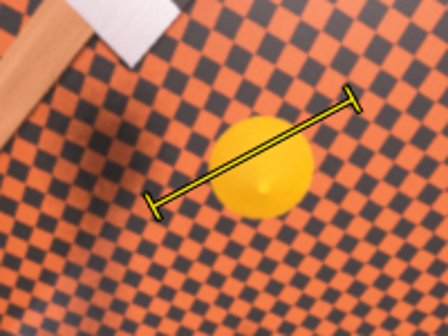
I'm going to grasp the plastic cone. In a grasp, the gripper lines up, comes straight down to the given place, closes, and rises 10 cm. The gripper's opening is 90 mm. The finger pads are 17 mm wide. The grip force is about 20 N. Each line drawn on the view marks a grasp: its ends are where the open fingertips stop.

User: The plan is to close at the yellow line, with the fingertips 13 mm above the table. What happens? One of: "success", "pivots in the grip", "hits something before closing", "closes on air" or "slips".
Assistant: slips
